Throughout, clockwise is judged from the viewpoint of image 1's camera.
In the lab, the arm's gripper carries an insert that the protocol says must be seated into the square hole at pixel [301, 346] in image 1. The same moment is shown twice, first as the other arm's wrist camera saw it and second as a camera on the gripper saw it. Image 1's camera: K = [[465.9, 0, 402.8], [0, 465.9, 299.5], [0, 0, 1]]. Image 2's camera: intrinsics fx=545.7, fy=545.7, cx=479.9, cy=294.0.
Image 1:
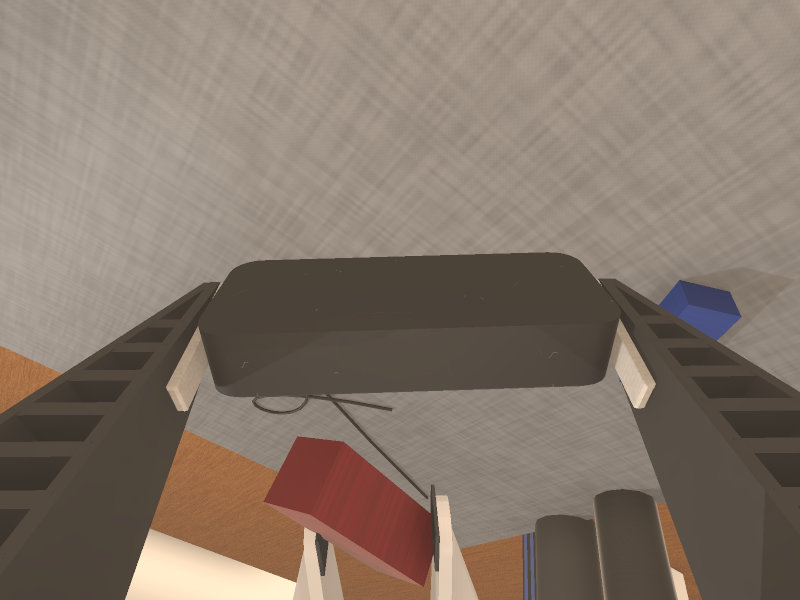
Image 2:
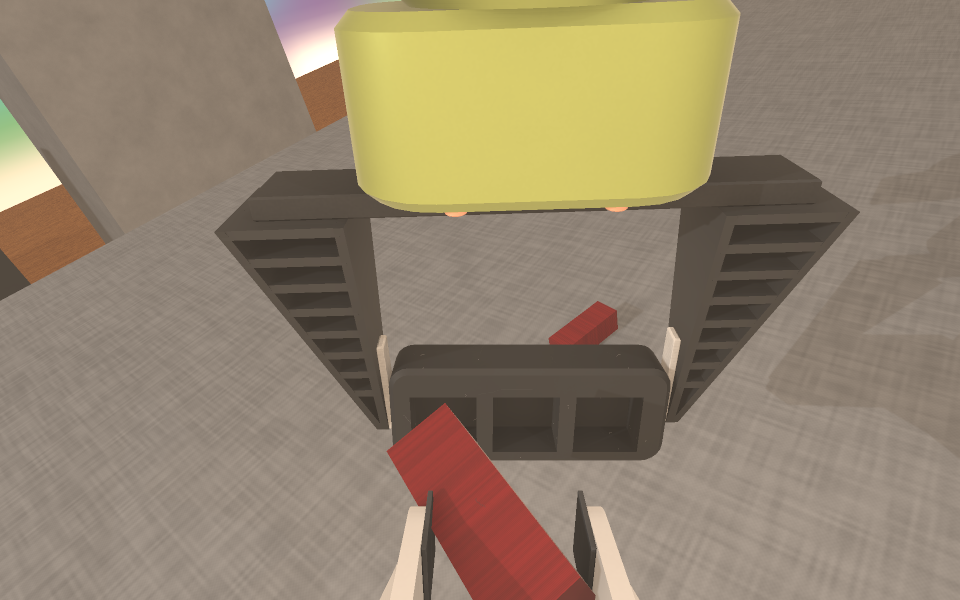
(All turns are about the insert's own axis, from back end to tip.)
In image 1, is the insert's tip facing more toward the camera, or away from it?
toward
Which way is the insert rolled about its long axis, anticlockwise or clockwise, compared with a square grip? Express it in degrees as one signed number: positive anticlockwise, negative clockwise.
-26
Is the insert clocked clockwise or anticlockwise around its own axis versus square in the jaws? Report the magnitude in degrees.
26 degrees clockwise
